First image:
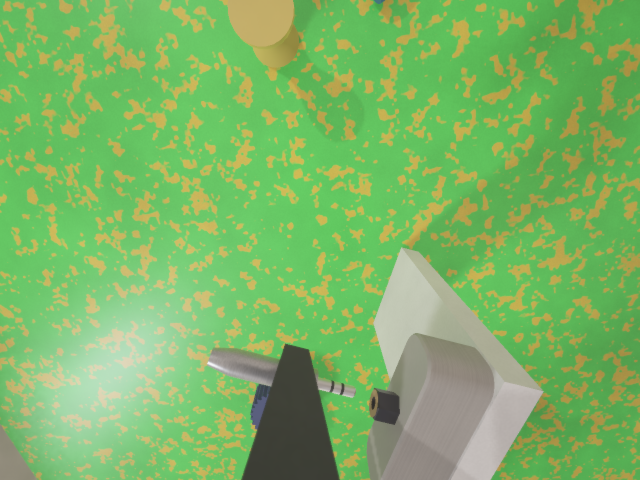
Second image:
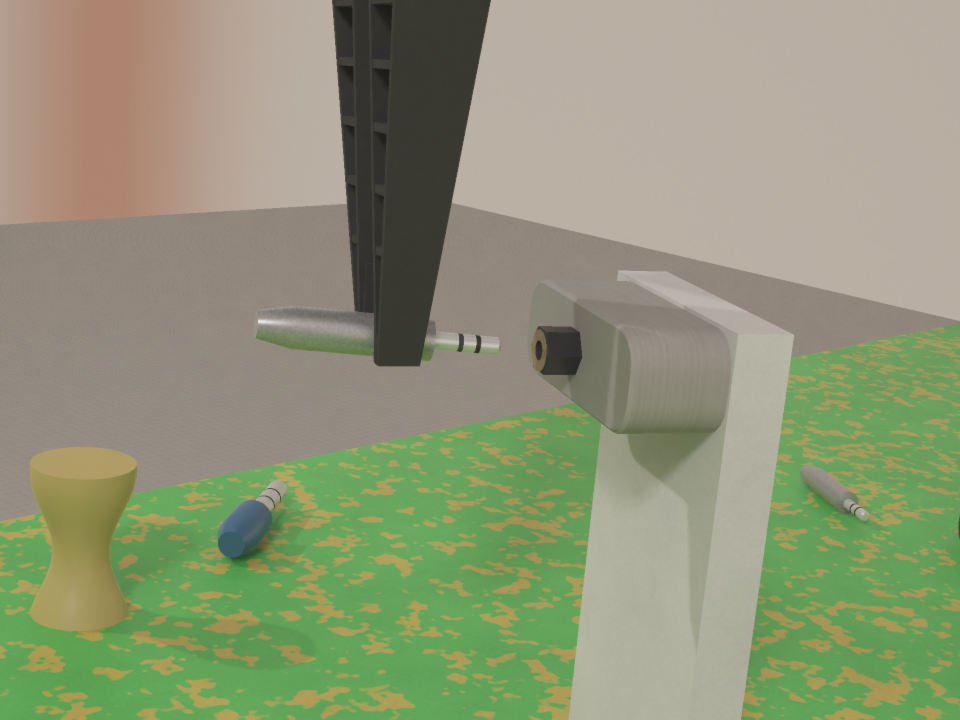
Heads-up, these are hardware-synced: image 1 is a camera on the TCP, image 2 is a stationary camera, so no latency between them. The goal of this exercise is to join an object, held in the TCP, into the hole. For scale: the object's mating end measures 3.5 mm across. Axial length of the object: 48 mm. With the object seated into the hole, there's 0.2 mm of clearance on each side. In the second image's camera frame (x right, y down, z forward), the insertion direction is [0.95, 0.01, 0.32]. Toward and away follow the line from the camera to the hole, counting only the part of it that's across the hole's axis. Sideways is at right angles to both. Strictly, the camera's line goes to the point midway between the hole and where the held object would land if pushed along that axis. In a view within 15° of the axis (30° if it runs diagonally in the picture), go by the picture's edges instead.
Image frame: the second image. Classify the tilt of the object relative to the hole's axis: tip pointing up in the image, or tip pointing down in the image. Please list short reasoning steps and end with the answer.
Tip at [499, 346]
30 mm back along its center line: [349, 332]
If it were straight, that would be at [350, 344]
The difference has a component of 12.2 px up in the image
At about 5.23 px/mm, that's 12.2 / 5.23 = 2.3 mm
Its back end leans asin(2.3 / 30) = 4° that way, so its tip points down in the image
So: down

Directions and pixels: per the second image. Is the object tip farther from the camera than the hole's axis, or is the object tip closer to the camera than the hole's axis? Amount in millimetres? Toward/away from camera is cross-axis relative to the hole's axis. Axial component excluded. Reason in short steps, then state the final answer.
The second image: tip at [499, 346], hole at [538, 350]
The first image: tip at [354, 392], hole at [373, 403]
Let g be the gap along the axis, d the offset away from the second image's camera, and s the offset downward in the second image
s ≈ -0.7 mm
In the second image it looks 7.8 mm out along the axis: 0.94 g + 0.35 d = 7.8
In the first image it looks -1.8 mm across the axis (down is positive): -0.88 d - 0.48 s = -1.8
Solving: g = 7.4 mm, d = 2.4 mm
So: farther, 2.4 mm

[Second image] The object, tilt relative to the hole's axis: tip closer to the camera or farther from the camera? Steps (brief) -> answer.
If it were straight, the object would be seen about 71° from end-on
It's seen about 74° from end-on
Its back end leans 74 - 71 = 3° farther from the camera, so its tip points closer to the camera
So: closer
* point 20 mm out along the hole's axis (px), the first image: [315, 389]
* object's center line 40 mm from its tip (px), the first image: [235, 362]
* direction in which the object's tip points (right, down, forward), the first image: [0.95, 0.30, 0.12]
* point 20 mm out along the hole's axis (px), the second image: [441, 349]
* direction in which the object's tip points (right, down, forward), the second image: [0.96, 0.08, 0.27]
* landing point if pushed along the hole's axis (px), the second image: [534, 346]
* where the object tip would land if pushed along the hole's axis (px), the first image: [375, 397]

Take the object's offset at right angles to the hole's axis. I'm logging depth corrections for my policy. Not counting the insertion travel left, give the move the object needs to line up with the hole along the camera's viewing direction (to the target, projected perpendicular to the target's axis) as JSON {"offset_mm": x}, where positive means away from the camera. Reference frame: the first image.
{"offset_mm": 1.8}

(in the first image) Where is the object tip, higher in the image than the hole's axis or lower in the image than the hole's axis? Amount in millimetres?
higher, 1.9 mm

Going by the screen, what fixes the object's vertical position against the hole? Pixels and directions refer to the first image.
Bring it lower
